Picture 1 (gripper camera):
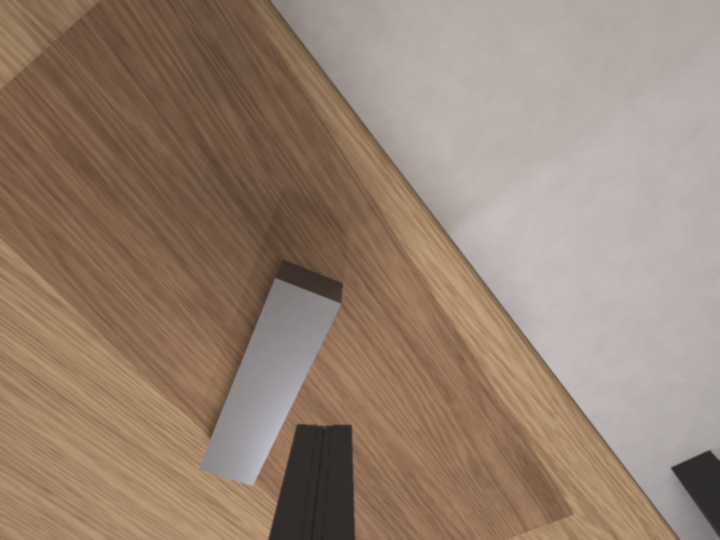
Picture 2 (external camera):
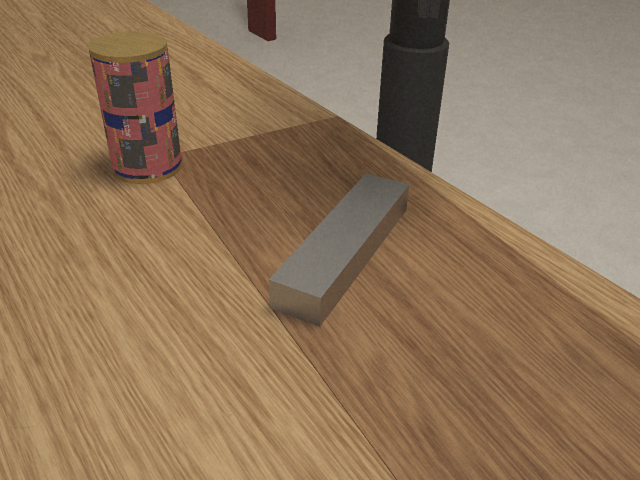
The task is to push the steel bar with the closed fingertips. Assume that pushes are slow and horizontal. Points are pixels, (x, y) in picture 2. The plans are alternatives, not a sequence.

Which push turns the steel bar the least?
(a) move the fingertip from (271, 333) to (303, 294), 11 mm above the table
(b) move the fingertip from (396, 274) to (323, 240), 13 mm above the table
(a)
